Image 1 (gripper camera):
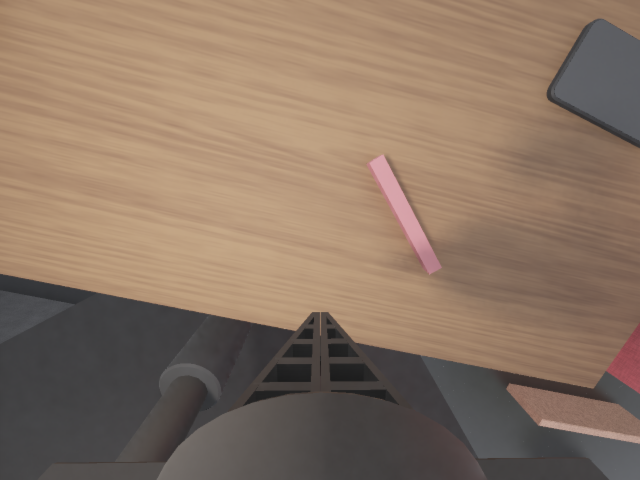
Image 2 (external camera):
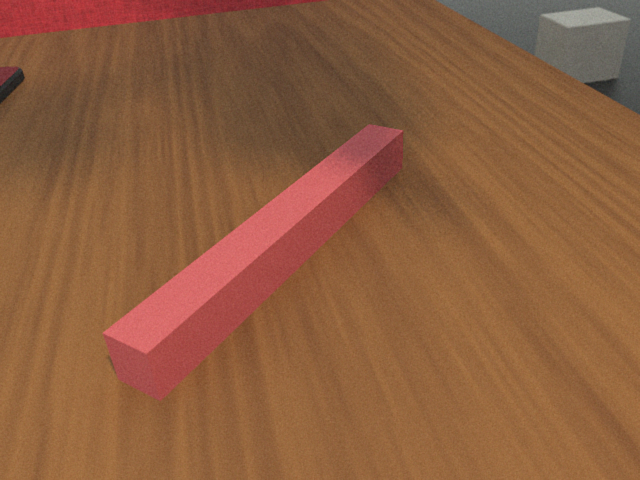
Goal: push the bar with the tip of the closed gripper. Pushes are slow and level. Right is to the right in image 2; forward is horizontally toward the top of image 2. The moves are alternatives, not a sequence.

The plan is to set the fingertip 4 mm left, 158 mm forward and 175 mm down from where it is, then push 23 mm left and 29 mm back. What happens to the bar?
It slides along with almost no turn.

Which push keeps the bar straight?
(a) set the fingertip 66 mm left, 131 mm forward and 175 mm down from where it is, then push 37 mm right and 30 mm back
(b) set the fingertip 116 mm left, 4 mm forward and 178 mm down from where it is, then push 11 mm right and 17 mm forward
(b)

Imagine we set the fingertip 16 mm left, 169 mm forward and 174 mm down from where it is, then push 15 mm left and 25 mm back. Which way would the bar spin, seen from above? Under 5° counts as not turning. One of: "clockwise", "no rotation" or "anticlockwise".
no rotation

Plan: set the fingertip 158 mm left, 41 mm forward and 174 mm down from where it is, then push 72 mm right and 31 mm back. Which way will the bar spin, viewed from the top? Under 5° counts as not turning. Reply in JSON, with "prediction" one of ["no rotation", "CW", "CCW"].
{"prediction": "CCW"}

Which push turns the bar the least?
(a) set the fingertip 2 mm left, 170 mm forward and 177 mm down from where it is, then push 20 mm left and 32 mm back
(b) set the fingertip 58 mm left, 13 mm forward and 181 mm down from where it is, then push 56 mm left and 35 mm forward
(a)

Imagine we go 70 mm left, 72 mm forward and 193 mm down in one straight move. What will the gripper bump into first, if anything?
The bar

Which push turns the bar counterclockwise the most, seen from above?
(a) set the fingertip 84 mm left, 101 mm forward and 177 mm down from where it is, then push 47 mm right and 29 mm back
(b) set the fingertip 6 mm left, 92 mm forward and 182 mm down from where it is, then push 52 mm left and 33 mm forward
(b)
